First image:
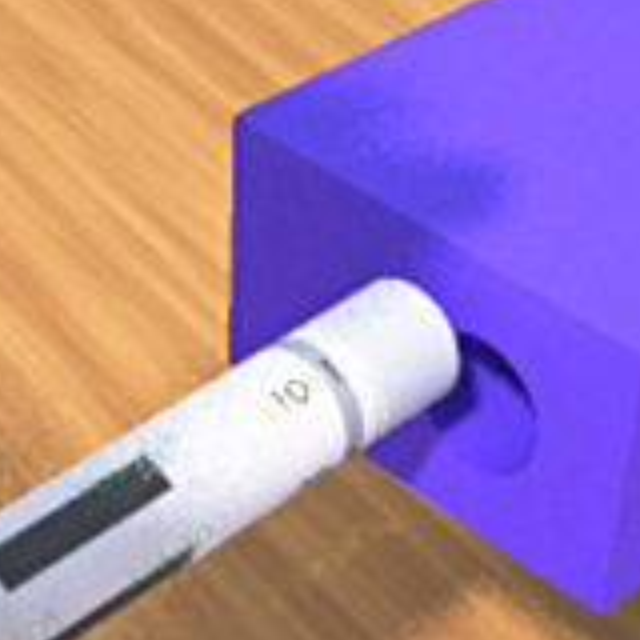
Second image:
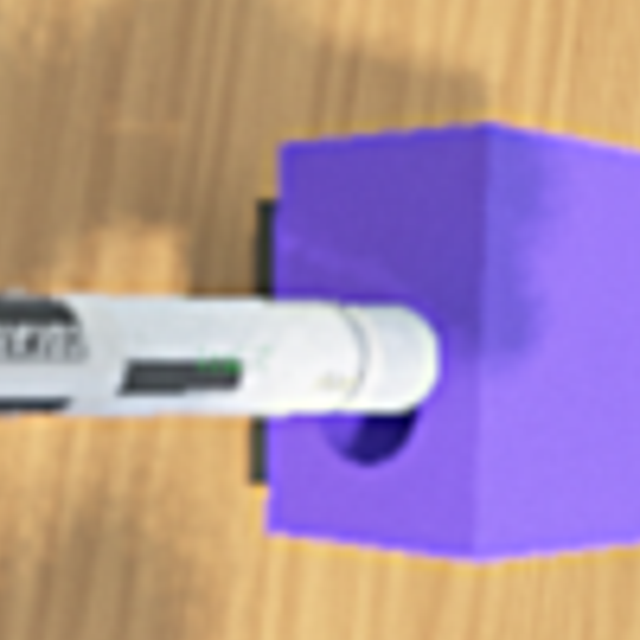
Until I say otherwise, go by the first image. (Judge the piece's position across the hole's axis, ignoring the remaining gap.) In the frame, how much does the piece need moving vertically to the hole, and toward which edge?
8 mm, toward the bottom edge
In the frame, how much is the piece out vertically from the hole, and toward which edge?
8 mm, toward the top edge
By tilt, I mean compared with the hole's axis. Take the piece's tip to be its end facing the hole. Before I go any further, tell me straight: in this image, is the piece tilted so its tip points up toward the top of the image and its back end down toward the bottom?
Yes
